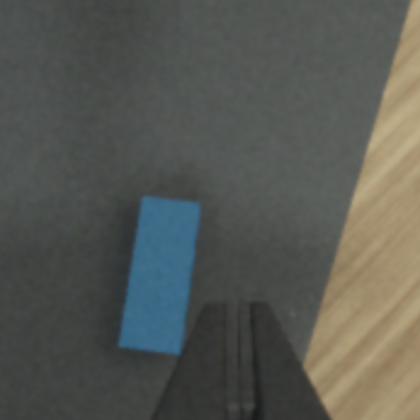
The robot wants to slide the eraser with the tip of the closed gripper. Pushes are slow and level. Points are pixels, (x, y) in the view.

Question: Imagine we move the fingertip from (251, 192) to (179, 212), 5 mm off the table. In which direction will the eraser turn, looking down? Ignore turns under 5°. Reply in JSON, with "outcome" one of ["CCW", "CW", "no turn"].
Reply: {"outcome": "CCW"}
